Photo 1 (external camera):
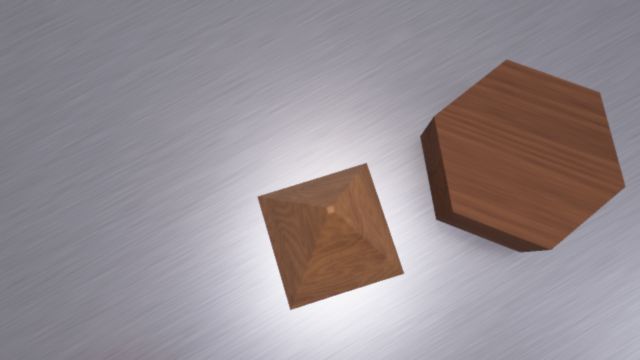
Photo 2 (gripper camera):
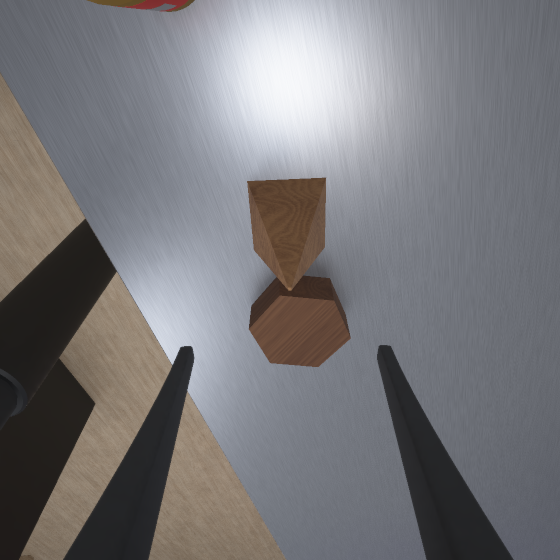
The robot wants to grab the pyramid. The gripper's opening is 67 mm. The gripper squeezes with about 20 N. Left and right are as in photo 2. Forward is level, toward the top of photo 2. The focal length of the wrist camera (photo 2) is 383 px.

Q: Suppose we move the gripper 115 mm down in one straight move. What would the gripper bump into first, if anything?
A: Nothing

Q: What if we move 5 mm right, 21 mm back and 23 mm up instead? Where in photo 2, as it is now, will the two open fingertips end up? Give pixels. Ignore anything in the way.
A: (203, 444) and (398, 443)

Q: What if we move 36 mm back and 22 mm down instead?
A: (212, 375) and (356, 374)
